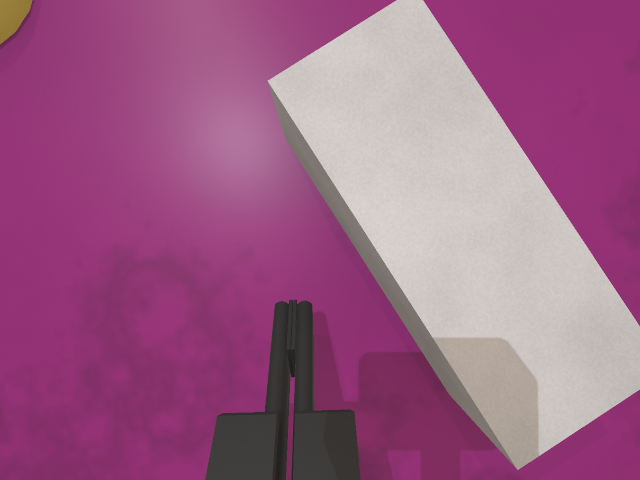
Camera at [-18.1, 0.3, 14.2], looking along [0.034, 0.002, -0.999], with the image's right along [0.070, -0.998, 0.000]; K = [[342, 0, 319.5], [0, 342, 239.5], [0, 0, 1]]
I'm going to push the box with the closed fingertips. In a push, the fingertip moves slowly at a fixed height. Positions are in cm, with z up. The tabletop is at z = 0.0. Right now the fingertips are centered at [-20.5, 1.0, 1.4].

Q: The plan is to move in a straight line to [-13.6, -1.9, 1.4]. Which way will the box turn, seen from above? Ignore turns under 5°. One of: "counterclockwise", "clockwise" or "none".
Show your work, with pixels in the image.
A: The push goes from [294, 315] to [384, 138].
In the image, it goes mostly up.
The center of mass is at [435, 229]. Projected to the push's height, it's at [426, 231].
The push's line passes left of the center of mass.
Pushing up, left of the center of mass, turns it clockwise.
Answer: clockwise
